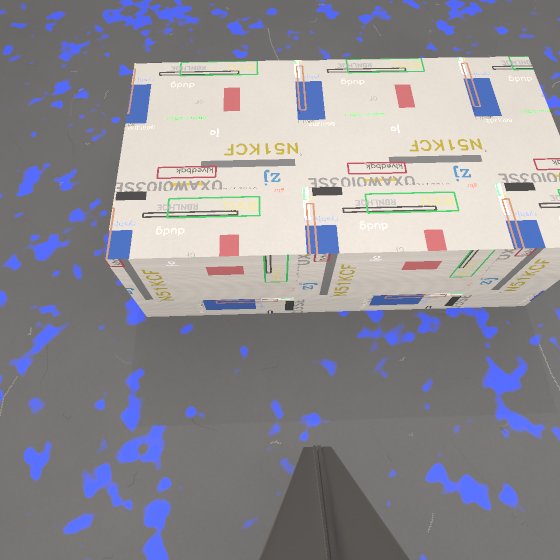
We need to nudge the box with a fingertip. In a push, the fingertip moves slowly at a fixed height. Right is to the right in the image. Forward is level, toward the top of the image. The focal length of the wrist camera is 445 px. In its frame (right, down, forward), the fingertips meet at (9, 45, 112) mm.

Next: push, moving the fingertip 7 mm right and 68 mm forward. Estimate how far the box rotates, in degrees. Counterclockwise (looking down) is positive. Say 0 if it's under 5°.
0
